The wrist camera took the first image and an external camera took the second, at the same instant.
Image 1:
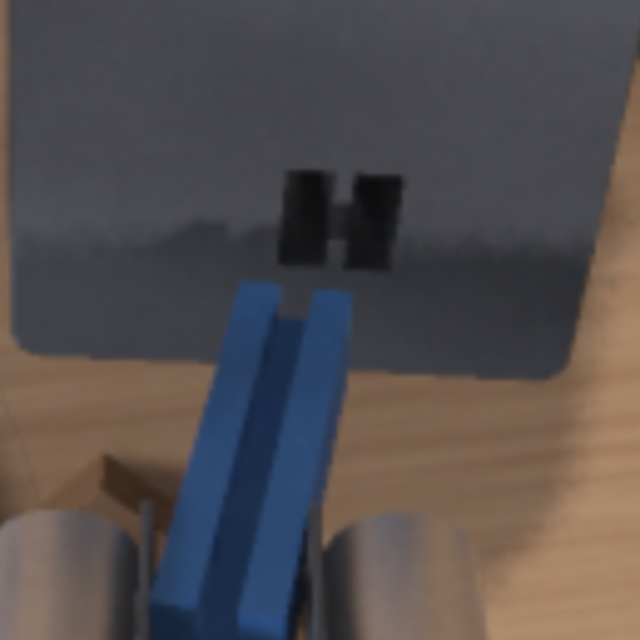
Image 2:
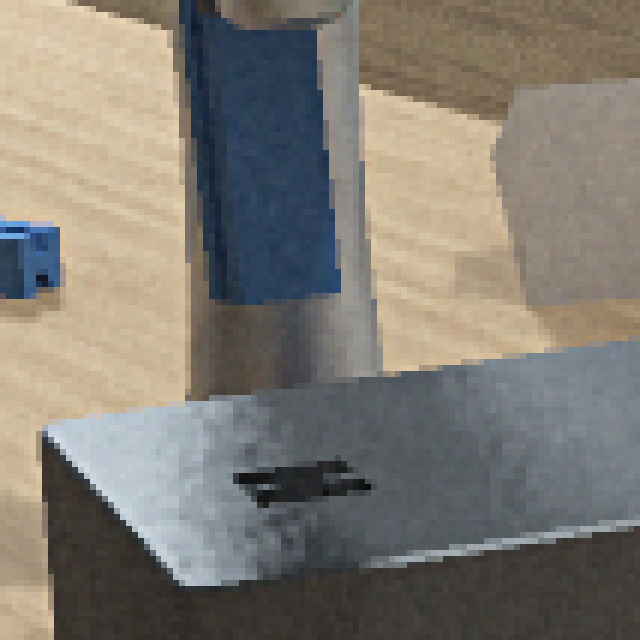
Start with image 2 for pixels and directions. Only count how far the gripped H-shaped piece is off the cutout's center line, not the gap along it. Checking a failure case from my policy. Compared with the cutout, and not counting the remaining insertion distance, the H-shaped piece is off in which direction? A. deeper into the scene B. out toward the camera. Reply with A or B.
A

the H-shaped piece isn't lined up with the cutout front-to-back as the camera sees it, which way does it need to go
forward, toward the camera

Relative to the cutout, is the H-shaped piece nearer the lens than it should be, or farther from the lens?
Farther

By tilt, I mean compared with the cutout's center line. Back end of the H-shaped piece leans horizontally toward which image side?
Left

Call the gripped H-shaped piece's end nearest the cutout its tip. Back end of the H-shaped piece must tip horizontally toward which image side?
Right

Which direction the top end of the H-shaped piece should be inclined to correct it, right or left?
It should be inclined to the right.

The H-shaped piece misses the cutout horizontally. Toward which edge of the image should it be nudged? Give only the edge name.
right

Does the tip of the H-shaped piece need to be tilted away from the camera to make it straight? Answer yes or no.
yes

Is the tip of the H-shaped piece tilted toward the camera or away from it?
toward

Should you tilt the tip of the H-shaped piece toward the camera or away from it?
away
